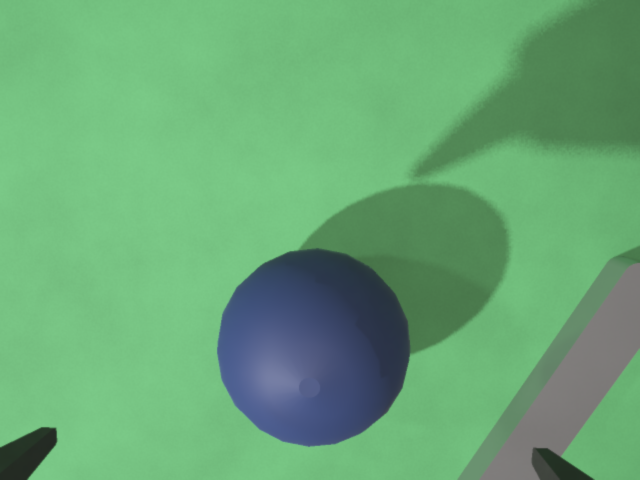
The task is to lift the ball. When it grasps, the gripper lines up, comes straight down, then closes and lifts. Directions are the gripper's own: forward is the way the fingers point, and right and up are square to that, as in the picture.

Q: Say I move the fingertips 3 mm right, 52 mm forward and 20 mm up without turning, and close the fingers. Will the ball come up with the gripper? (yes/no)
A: no

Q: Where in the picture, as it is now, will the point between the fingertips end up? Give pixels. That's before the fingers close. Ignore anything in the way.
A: [316, 292]
